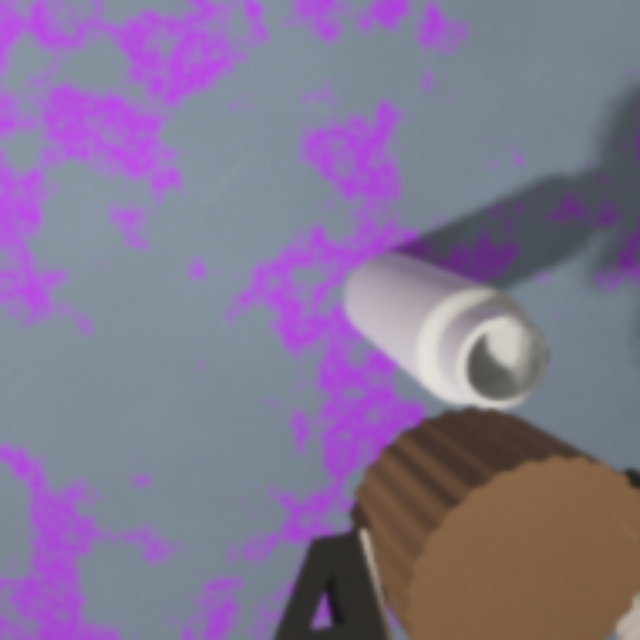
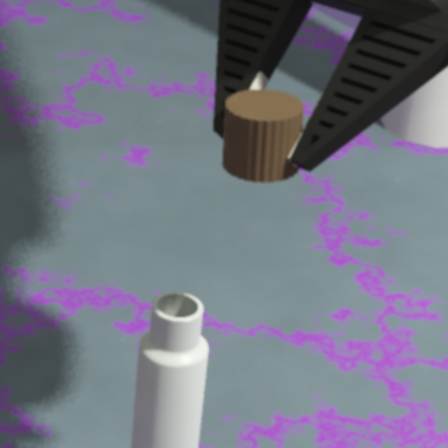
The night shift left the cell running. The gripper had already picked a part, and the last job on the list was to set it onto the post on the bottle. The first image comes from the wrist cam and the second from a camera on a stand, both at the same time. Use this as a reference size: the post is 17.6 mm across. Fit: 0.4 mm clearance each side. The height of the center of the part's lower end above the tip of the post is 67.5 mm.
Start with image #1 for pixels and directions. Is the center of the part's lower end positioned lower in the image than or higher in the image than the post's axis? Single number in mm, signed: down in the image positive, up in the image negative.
0
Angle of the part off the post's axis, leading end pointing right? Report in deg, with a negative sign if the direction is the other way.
-4
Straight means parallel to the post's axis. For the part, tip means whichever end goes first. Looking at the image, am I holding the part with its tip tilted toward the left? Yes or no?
Yes
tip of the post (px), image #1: (504, 363)
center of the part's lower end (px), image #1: (457, 508)
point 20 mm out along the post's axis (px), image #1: (544, 385)
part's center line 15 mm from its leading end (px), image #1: (512, 556)
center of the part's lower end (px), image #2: (260, 165)
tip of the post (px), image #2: (177, 305)
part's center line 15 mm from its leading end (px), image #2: (263, 121)
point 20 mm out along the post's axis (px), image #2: (182, 256)
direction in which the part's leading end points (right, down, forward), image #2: [0.00, 0.88, 0.48]
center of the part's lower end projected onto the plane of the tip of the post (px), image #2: (239, 343)
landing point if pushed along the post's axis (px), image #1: (347, 379)
